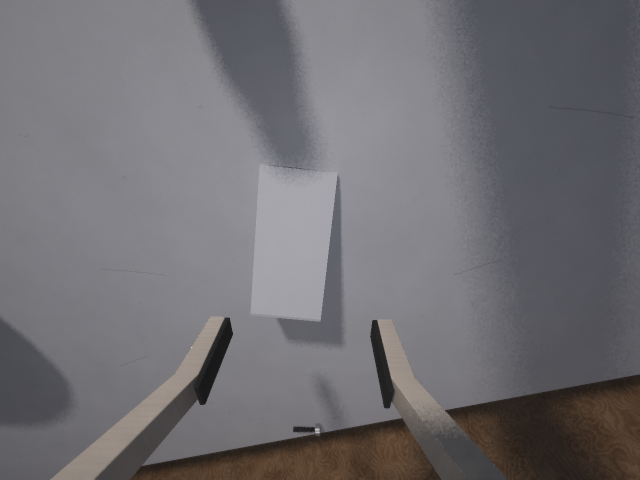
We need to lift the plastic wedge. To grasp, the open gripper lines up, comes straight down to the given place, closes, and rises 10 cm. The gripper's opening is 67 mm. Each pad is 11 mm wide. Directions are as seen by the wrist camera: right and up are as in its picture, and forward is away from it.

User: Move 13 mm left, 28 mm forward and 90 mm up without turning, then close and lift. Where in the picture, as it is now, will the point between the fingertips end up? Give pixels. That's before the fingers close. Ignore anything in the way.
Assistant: (283, 158)

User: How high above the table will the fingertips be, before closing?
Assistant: 8 mm

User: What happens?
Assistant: The fingers miss it, and close on air.
